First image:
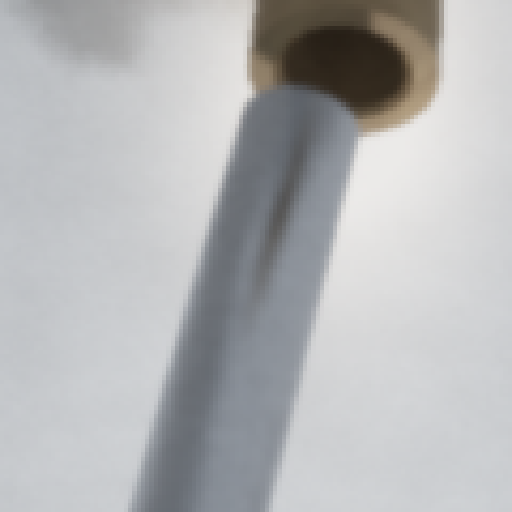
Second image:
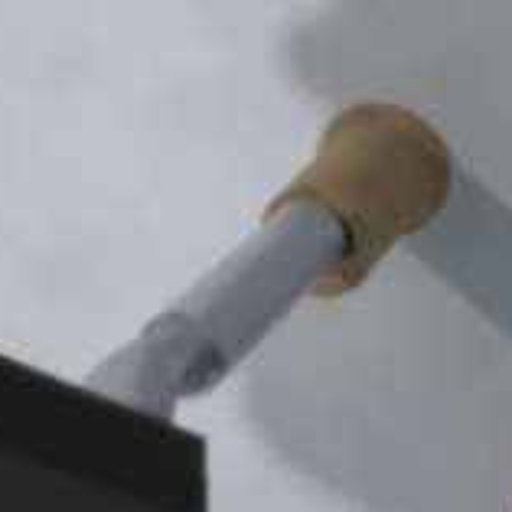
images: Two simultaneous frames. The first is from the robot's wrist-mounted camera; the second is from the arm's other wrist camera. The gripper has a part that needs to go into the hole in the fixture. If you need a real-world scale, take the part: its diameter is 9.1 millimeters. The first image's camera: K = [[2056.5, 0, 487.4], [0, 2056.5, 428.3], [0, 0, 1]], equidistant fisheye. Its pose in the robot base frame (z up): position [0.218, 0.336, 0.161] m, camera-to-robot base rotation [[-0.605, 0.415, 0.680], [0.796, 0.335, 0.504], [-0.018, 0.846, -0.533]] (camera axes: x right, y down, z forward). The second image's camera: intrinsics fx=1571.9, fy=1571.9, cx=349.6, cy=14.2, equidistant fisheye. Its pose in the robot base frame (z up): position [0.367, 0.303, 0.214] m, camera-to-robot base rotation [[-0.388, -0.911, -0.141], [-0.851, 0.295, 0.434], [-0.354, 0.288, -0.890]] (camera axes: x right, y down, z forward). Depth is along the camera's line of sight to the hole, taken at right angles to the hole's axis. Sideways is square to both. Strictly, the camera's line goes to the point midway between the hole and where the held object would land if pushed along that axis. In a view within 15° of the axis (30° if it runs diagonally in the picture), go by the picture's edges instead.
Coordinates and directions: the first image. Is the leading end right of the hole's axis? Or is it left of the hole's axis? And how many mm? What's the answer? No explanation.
left, 2.7 mm
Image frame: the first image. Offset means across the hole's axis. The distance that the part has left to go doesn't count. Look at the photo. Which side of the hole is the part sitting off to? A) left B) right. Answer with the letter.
A
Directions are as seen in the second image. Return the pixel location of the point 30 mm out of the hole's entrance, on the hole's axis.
(208, 361)
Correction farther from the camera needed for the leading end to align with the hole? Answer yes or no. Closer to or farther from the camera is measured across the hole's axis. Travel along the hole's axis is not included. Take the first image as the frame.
no
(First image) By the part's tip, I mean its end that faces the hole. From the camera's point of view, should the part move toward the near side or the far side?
Toward the near side.
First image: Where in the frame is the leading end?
(302, 117)
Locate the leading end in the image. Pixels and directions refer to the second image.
(309, 235)
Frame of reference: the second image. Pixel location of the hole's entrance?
(315, 243)
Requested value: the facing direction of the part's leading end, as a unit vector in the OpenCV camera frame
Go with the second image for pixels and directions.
[0.30, -0.18, 0.94]
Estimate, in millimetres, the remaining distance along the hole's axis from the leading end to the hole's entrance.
3.8 mm
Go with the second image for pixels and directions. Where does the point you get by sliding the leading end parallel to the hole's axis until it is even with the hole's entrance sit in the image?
(321, 222)
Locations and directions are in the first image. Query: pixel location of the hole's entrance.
(343, 73)
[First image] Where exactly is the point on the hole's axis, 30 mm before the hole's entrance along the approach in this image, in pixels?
(317, 408)
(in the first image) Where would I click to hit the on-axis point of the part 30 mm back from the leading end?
(212, 459)
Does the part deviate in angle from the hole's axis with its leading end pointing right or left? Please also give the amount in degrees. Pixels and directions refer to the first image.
right, 8 degrees
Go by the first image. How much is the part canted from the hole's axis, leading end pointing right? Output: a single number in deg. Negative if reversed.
8
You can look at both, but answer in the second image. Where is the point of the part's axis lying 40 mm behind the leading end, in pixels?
(172, 364)
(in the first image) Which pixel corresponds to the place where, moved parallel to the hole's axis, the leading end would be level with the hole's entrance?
(306, 79)
